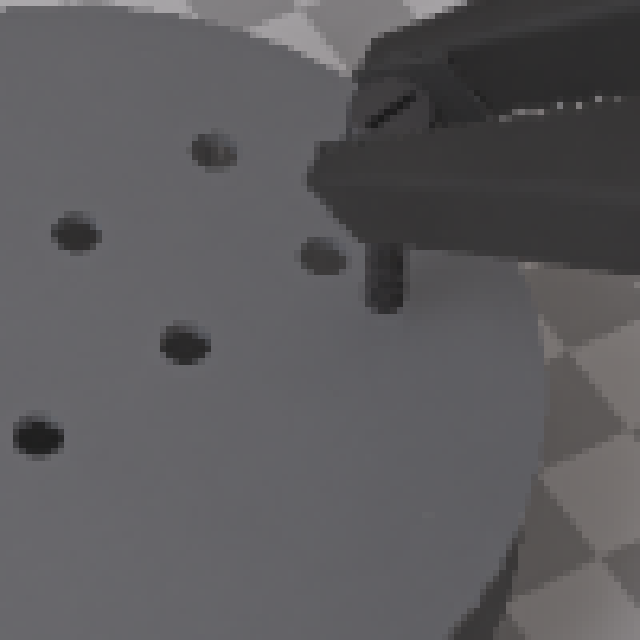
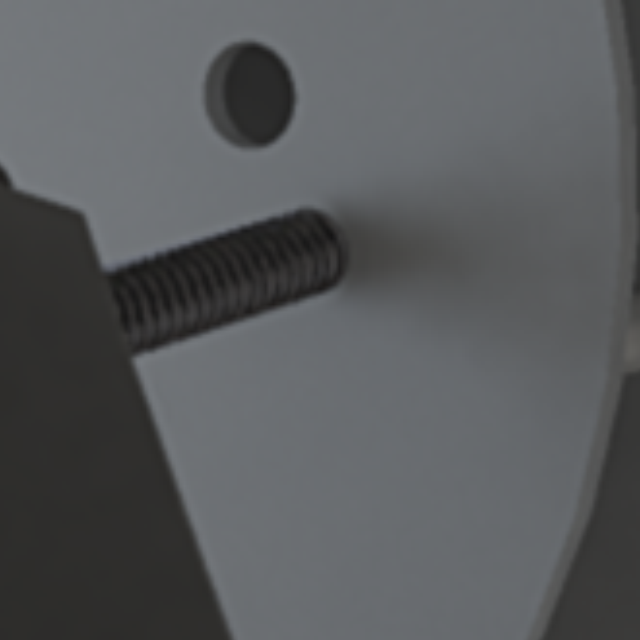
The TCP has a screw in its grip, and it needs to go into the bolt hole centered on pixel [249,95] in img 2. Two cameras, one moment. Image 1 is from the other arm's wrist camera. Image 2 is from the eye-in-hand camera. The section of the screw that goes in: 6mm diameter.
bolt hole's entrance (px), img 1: [324, 256]
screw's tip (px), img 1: [383, 298]
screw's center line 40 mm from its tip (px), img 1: [391, 132]
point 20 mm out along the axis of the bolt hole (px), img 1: [331, 164]
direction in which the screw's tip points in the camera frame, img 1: [0.04, 0.52, 0.85]
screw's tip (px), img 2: [314, 249]
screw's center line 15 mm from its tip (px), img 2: [170, 294]
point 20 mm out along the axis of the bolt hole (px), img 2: [70, 115]
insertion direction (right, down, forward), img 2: [0.66, -0.05, 0.75]
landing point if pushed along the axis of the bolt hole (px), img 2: [317, 249]
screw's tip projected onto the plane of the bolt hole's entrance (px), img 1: [383, 300]
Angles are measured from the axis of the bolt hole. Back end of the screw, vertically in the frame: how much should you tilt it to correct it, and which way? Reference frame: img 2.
4°, up
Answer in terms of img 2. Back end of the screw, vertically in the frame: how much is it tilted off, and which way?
4°, down
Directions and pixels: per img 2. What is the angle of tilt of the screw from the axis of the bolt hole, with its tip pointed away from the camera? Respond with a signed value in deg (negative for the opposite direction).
-5
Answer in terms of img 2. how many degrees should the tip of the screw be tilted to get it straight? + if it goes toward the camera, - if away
-5°
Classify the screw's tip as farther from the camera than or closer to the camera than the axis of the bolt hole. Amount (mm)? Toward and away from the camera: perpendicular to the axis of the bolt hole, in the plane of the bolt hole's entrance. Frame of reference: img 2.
closer, 3.3 mm
